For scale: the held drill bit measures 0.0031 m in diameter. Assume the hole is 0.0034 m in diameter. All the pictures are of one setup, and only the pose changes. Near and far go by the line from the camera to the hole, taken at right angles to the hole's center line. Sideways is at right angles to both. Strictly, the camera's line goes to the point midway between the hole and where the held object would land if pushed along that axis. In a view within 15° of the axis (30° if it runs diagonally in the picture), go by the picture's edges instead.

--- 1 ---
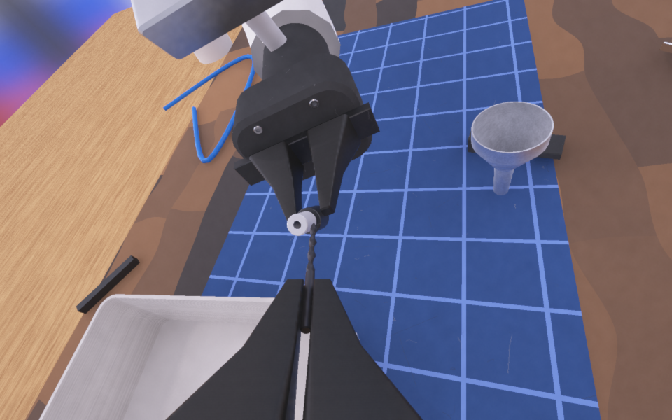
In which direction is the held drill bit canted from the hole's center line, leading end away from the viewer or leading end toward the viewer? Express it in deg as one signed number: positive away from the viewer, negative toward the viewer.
3.6
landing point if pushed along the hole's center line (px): [316, 225]
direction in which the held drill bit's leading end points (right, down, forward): [-0.02, -0.52, 0.85]
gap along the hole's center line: 2.9 mm

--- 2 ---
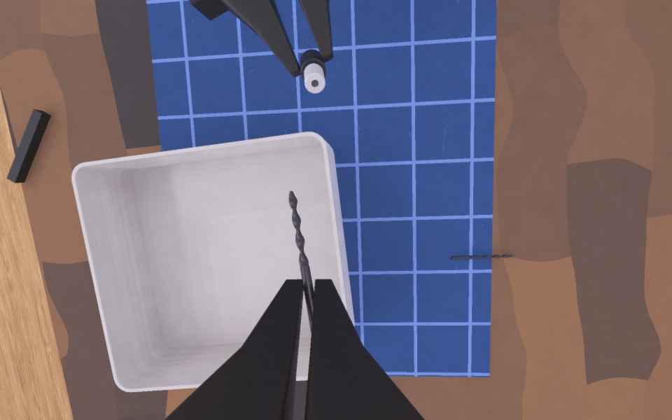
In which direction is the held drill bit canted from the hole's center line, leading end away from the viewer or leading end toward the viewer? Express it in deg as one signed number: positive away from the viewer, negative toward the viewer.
-18.4
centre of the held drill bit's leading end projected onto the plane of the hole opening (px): [291, 116]
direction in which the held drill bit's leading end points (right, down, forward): [-0.21, -0.87, 0.44]
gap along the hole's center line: 56.5 mm

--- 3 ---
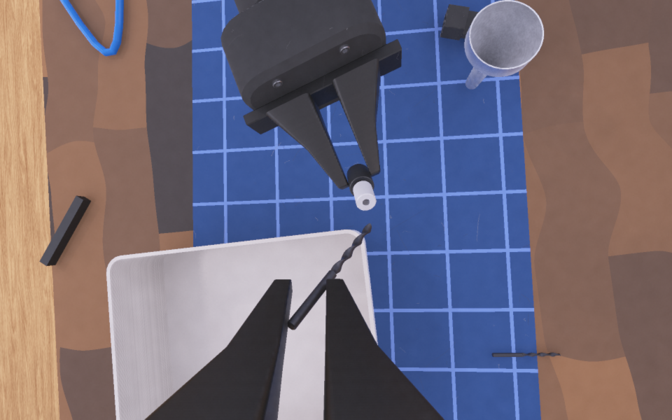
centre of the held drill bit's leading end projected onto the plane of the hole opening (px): [361, 193]
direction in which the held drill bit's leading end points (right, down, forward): [0.51, -0.52, 0.69]
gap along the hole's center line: 24.7 mm

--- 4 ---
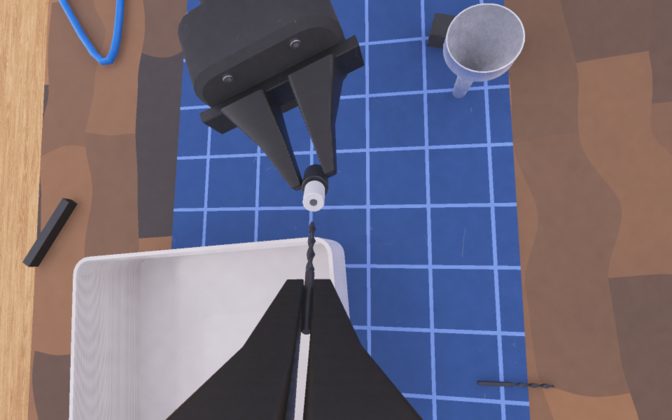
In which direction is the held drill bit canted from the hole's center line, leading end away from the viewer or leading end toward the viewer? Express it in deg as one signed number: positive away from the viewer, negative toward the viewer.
-1.4
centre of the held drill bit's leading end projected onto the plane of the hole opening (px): [314, 209]
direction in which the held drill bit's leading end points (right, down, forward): [-0.03, -0.54, 0.84]
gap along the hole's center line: 11.8 mm

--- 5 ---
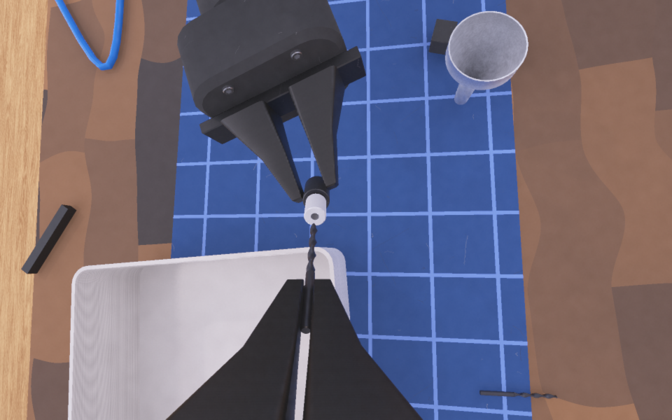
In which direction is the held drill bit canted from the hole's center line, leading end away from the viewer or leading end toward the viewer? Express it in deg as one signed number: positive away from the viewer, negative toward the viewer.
0.0
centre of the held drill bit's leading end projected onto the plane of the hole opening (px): [314, 216]
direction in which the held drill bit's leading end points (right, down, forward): [-0.02, -0.52, 0.85]
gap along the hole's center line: 7.0 mm

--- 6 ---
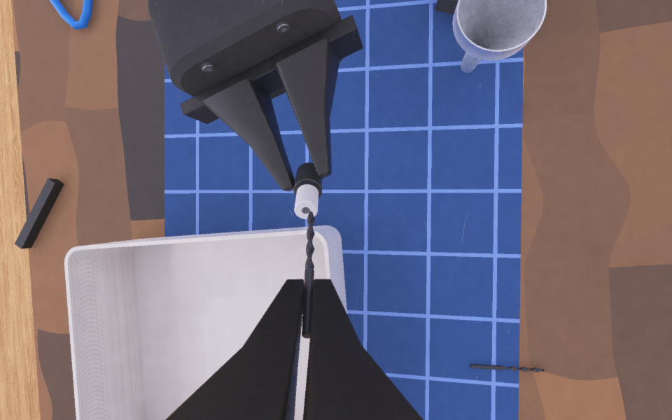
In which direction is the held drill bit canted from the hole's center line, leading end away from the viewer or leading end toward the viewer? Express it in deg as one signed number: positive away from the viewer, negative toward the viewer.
-2.5
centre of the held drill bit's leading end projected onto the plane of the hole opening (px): [311, 210]
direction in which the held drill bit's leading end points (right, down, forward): [-0.04, -0.66, 0.75]
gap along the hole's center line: 2.4 mm

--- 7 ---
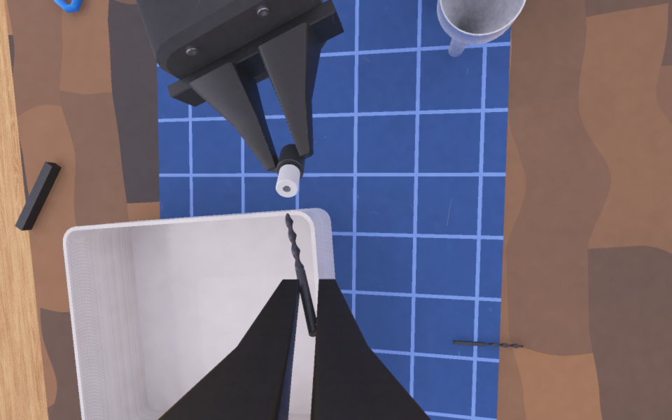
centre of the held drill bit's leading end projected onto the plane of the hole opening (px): [291, 193]
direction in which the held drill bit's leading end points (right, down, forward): [-0.26, -0.64, 0.73]
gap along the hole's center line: 14.7 mm
